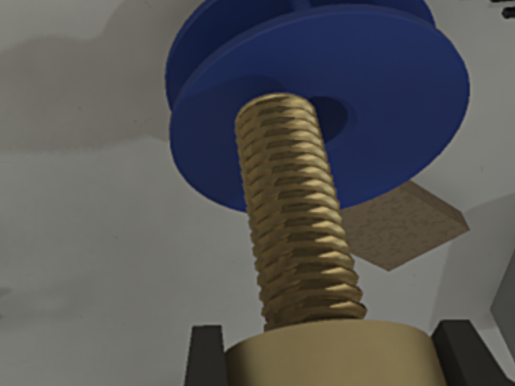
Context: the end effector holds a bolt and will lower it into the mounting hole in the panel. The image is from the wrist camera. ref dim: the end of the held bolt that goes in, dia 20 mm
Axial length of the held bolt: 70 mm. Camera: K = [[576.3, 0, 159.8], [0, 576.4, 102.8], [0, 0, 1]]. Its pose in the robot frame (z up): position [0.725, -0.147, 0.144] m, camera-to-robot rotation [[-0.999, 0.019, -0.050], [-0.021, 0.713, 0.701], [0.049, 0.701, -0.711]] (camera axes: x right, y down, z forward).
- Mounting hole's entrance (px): x=310, y=128

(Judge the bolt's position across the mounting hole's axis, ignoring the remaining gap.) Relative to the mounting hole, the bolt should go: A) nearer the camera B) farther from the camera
B

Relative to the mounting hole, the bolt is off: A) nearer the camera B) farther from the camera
A

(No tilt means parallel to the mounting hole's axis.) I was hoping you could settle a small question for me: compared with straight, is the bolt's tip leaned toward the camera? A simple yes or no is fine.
Yes

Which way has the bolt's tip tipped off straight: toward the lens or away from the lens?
Toward the lens, by 4.1°.
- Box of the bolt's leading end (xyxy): [237, 92, 311, 139]
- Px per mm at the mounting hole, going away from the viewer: 2.4
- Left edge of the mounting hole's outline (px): x=273, y=138

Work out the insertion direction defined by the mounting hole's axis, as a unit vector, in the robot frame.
[0.00, 0.00, -1.00]
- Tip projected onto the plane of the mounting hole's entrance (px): x=268, y=96

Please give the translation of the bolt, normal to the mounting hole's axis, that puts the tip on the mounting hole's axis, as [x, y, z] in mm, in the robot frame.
[-13.5, 12.2, 0.0]

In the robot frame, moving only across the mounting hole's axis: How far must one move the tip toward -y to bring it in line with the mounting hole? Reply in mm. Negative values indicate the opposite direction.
-12.2
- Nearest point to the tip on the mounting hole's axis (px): x=317, y=148
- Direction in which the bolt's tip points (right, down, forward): [-0.03, -0.76, 0.65]
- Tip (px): x=274, y=117
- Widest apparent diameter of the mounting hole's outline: 78 px
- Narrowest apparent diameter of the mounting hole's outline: 49 px

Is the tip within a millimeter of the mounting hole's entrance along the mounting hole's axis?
No
